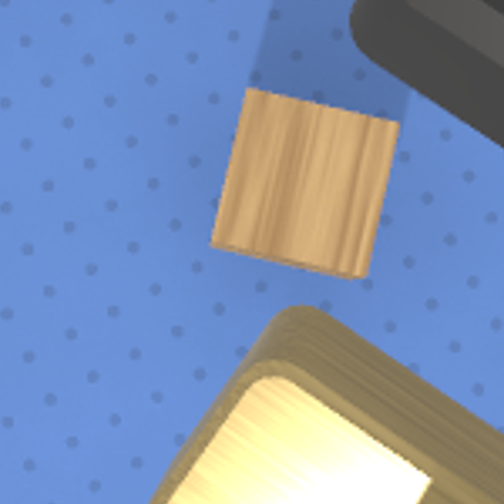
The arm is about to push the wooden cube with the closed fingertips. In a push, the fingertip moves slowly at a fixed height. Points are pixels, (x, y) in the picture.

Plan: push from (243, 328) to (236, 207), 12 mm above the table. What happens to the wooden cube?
It slides, and turns clockwise by about 30° (seen from above).
